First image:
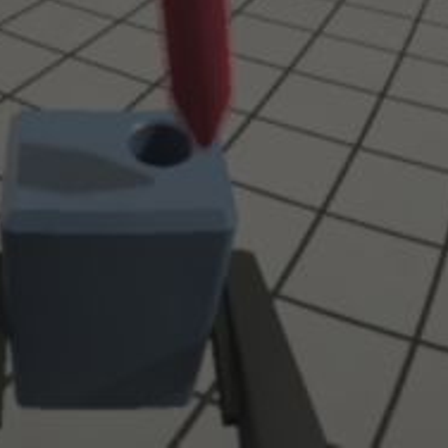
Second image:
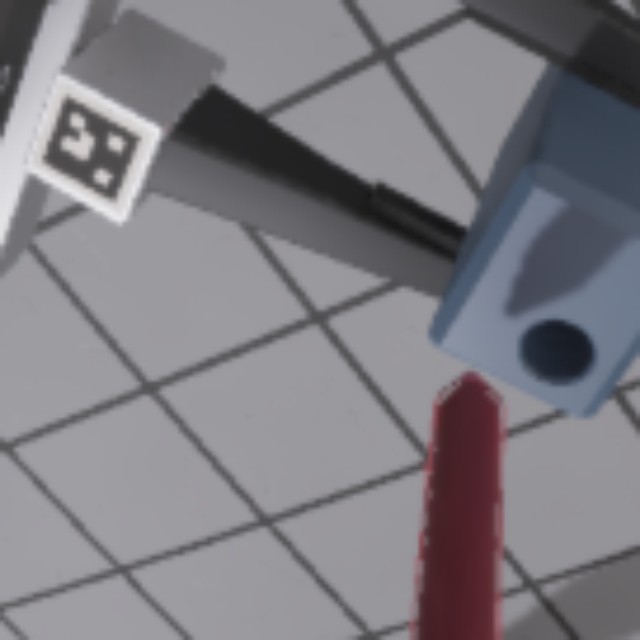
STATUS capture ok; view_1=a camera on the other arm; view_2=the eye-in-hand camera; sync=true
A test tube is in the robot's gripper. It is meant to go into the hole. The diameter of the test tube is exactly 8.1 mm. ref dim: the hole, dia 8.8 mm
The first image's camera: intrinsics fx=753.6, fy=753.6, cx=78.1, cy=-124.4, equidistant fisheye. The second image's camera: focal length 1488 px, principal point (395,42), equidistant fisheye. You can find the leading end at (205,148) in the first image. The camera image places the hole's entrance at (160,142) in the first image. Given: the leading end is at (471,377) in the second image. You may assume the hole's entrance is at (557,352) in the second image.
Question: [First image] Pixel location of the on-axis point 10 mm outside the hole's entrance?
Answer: (166,85)
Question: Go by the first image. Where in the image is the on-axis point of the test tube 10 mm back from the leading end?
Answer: (200,80)
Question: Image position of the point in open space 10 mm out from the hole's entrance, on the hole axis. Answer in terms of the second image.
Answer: (544,402)
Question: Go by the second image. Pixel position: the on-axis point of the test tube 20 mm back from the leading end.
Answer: (465,474)
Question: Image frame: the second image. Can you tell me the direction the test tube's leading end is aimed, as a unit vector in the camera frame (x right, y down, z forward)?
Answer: [0.08, -0.31, 0.95]
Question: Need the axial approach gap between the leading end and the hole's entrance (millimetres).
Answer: 6.4
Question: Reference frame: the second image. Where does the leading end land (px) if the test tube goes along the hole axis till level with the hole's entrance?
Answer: (481,347)
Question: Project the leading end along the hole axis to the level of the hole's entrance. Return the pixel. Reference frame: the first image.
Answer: (199,183)
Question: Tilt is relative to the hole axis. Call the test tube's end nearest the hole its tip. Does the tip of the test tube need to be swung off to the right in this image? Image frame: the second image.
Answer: Yes.
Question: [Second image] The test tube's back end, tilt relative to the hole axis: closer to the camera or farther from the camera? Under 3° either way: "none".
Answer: Closer
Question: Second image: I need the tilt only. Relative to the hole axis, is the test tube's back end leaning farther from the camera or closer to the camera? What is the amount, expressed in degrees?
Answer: 7° closer
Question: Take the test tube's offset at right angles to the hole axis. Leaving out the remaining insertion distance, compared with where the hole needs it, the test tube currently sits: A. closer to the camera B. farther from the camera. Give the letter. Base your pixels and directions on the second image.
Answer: B
